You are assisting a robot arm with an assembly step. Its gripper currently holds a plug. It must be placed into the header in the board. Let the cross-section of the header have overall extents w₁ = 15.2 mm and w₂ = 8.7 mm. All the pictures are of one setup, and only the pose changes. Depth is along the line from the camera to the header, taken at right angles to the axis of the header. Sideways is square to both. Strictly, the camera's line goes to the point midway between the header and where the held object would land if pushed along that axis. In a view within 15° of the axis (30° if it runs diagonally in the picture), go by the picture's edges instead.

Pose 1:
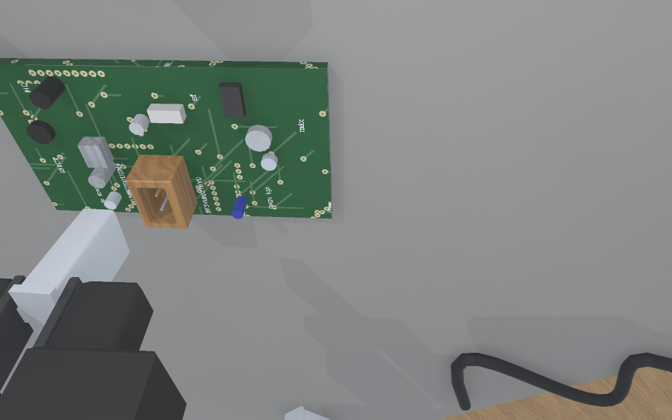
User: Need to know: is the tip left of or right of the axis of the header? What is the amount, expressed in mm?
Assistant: left, 8.8 mm
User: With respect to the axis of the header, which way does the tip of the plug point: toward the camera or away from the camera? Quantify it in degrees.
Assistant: away, 3.7°

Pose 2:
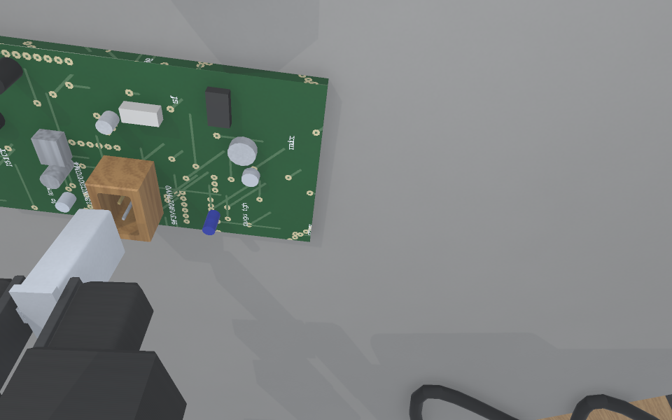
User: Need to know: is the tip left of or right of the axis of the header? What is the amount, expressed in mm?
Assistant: left, 1.6 mm
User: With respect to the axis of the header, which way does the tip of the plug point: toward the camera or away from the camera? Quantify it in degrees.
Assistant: away, 4.4°

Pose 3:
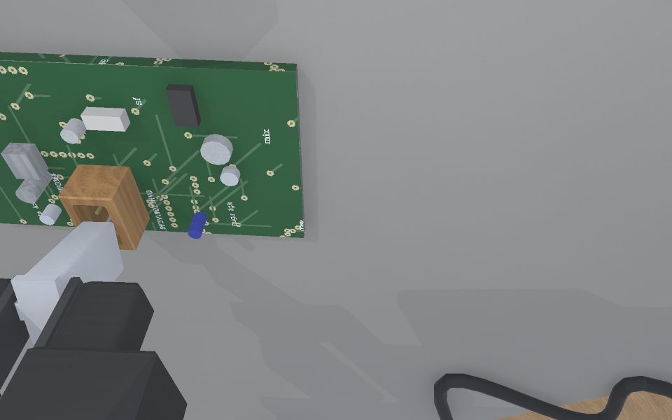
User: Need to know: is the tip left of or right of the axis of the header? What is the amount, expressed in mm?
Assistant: right, 3.4 mm
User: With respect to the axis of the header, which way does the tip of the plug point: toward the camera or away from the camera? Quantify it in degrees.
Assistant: away, 18.8°

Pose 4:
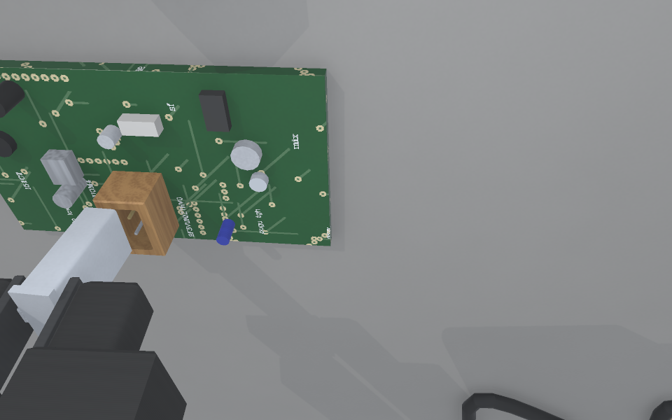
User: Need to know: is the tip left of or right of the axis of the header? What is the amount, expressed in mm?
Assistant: left, 4.5 mm
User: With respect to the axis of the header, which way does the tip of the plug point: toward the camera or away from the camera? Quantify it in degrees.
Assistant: away, 1.2°

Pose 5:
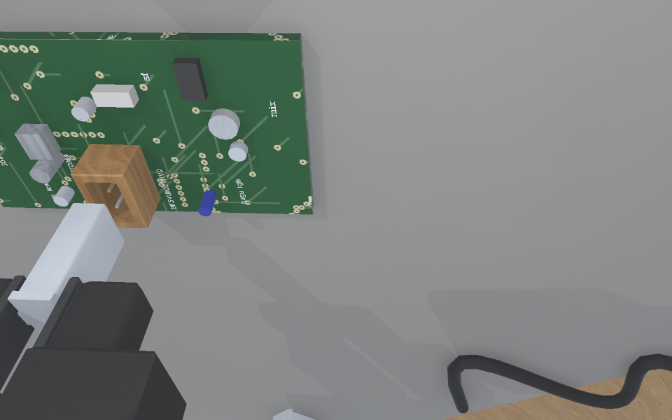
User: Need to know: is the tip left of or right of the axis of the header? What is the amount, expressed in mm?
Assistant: 0.0 mm
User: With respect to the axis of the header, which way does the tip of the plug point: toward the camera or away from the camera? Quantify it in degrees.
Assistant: 0.0°

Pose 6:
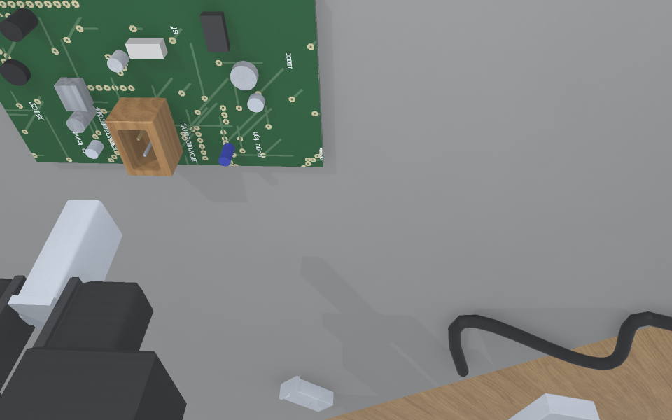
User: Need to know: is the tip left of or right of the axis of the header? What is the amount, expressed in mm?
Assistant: left, 1.3 mm
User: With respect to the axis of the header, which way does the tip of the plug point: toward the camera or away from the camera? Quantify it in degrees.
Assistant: toward, 4.6°

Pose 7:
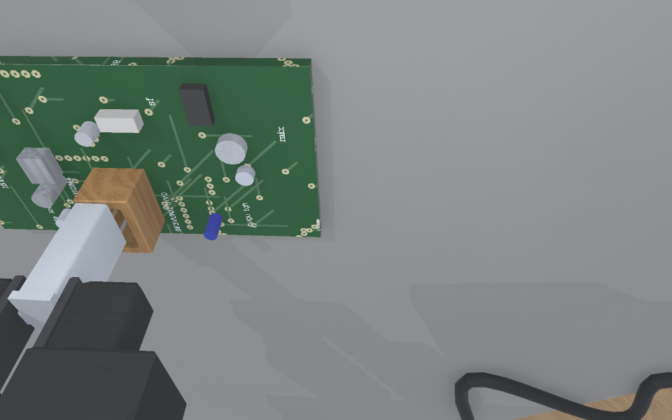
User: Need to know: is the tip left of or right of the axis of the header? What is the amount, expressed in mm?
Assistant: left, 3.3 mm

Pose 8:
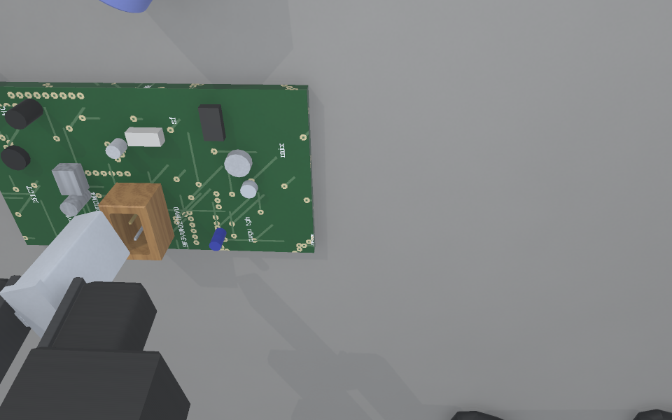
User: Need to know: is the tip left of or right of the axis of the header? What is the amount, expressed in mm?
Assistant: left, 5.8 mm
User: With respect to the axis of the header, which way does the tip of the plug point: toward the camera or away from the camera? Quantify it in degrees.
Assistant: away, 0.6°
